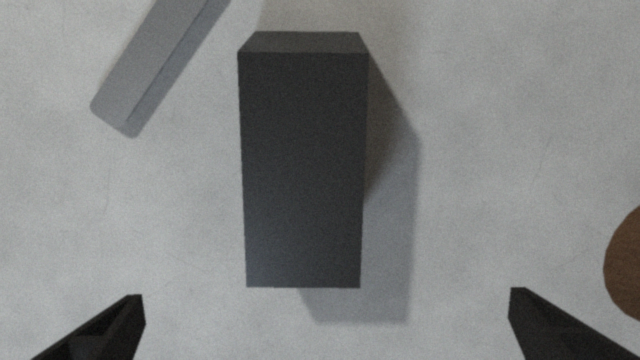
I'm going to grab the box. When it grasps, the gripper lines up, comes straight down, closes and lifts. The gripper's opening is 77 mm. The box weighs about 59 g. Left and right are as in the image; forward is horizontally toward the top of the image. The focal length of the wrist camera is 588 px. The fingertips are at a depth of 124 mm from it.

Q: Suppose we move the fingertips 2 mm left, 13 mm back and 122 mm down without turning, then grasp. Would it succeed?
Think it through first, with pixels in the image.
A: Open fingertips: (223, 171) and (410, 167)
Their height above the table: 28 mm
Way in: clear.
The fingers overlap it by 31 mm from their tips.
Width at the pads: 43 mm
Once gripped, the pads press on it head-on.
Weight: about 59 g
Center of mass: (305, 153), 8 mm horizontally from the middle of where it's gripped
The pads can hold that.
Answer: Yes.
